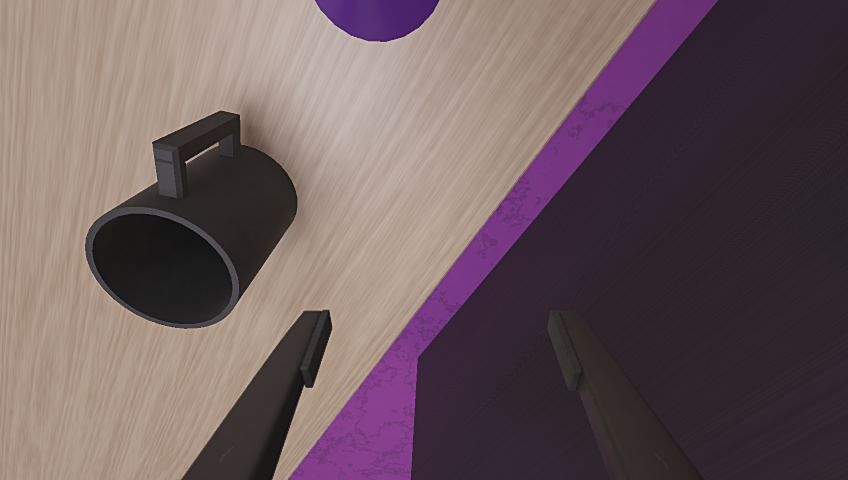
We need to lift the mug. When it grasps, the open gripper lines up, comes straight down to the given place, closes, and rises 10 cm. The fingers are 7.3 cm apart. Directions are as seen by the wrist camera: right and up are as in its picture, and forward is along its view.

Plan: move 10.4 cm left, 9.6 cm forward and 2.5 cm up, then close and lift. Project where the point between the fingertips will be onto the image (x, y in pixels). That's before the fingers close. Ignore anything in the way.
[254, 241]

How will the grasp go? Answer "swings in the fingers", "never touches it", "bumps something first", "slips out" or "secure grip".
secure grip

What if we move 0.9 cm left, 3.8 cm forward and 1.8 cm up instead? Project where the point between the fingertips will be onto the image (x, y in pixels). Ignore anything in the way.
[414, 258]

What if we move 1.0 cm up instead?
[438, 287]

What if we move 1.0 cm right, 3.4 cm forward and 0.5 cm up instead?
[459, 289]

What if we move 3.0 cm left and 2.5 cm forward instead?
[361, 305]

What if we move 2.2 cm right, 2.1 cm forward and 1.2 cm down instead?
[492, 339]

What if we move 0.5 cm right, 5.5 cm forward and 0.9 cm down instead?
[445, 313]

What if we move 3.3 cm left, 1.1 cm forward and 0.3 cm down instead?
[347, 321]

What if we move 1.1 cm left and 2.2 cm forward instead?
[409, 307]
